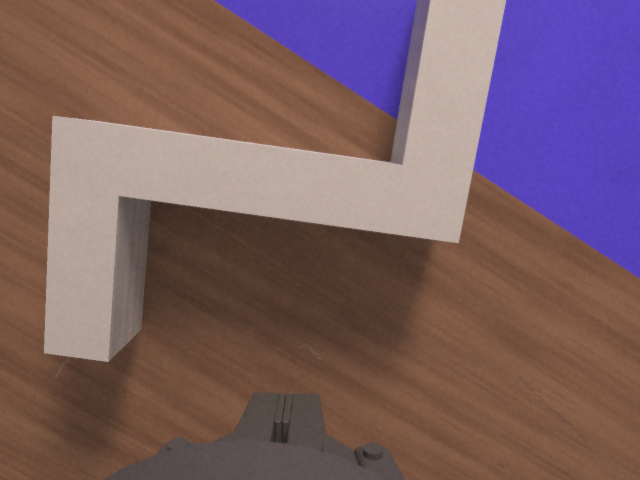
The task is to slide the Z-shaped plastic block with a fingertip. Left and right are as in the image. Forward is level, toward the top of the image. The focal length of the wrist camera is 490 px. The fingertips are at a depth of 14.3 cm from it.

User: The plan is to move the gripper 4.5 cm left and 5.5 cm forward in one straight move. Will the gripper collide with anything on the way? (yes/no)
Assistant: yes

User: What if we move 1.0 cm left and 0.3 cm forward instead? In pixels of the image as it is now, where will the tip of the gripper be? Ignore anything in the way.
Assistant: (252, 413)
